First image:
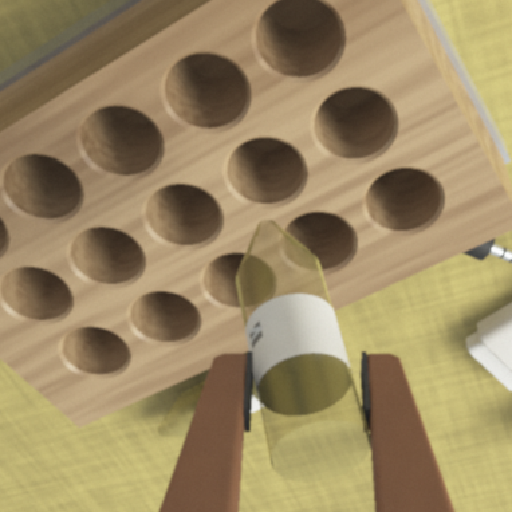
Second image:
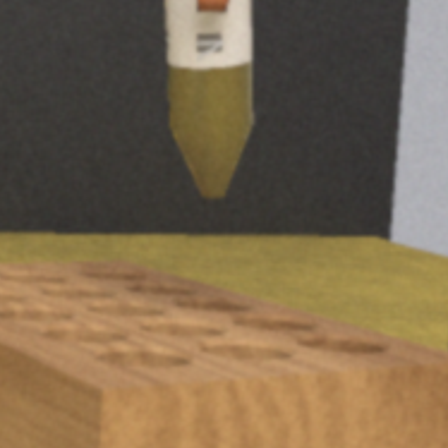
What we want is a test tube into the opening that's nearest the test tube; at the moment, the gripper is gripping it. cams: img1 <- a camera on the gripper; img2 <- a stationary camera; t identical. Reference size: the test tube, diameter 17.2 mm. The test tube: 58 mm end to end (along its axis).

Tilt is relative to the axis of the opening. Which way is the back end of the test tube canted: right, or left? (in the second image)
It's canted left.
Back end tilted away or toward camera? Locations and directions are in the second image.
toward
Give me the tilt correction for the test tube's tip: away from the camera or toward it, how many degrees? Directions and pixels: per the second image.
Toward the camera, 11°
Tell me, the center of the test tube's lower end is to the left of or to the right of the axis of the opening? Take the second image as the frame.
right
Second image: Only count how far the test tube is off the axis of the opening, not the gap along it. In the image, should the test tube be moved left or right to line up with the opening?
Left
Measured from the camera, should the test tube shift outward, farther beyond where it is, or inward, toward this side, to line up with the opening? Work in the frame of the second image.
Outward
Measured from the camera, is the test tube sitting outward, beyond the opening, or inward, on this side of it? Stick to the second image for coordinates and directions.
Inward
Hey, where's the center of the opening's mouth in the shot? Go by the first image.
(265, 173)
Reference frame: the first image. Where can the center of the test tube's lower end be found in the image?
(266, 227)
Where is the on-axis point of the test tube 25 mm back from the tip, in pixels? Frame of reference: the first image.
(286, 310)
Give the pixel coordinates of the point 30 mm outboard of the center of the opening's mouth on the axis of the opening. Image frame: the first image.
(260, 248)
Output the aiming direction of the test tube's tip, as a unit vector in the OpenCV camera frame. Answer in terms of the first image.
[-0.19, -0.71, 0.68]
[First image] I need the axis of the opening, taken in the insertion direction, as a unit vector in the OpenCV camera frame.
[0.00, -0.65, 0.76]
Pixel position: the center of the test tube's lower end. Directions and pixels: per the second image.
(213, 195)
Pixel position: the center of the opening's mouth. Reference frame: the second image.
(181, 327)
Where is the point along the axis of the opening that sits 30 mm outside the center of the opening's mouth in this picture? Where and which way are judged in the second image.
(189, 191)
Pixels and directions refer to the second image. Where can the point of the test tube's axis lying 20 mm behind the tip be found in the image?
(210, 103)
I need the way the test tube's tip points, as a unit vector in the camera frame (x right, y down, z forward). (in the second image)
[0.07, 0.95, 0.32]
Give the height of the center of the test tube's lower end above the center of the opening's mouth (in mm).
29.5
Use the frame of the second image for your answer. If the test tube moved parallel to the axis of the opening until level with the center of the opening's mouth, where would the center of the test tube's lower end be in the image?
(205, 329)
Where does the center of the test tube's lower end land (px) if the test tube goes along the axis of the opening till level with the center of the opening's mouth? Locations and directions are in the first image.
(270, 154)
